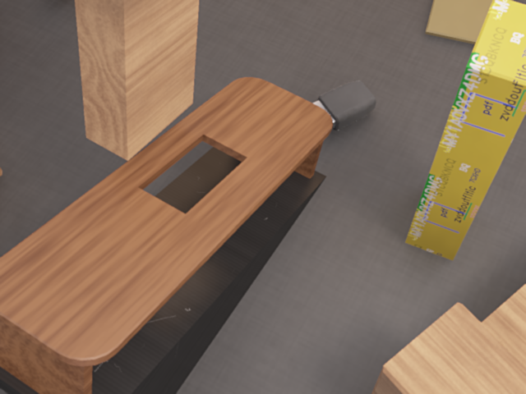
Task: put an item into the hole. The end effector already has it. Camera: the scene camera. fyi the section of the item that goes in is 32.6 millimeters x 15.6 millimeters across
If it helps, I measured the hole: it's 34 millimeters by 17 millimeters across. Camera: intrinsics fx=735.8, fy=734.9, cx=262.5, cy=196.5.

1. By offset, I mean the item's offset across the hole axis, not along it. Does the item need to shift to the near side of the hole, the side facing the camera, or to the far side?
near
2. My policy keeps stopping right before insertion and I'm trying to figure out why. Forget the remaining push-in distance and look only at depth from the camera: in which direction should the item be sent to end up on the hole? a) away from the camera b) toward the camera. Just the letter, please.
b
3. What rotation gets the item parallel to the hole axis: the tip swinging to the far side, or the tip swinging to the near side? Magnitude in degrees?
Near side, 5°
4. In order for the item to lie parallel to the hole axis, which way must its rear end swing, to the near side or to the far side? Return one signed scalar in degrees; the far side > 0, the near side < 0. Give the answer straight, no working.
5
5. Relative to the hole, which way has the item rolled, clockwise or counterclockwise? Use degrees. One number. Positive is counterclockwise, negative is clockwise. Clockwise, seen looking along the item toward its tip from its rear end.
0
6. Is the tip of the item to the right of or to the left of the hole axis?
Left
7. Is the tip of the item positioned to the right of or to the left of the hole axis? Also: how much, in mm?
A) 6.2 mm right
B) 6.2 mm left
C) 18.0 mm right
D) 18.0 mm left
D
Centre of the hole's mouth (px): [195, 171]
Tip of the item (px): [141, 119]
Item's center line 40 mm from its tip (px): [140, 9]
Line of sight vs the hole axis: 49°
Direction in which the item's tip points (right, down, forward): [-0.12, 0.66, 0.74]
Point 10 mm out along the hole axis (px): [198, 146]
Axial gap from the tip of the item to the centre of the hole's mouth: 6.6 mm
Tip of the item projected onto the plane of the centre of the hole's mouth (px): [139, 136]
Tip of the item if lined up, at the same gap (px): [197, 155]
